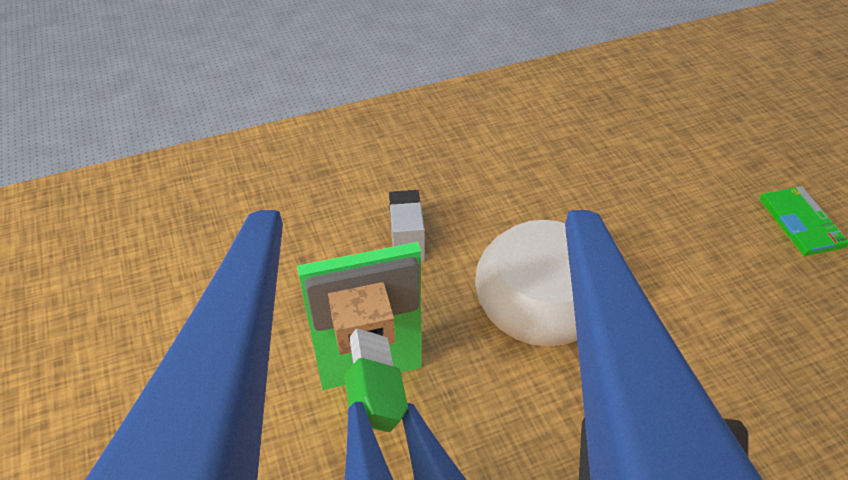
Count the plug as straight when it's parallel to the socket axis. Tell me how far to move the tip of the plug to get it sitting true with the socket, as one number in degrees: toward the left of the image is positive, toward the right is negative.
3°

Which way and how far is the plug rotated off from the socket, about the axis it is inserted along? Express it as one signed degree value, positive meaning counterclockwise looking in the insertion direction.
-36°

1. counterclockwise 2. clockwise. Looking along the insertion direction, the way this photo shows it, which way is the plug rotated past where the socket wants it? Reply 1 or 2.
2

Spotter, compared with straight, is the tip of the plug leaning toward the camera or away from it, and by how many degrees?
Away from the camera, 8°

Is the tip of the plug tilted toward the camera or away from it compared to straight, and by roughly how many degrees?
Away from the camera, 8°

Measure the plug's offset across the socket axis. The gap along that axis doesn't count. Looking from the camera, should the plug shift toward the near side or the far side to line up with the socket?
Far side
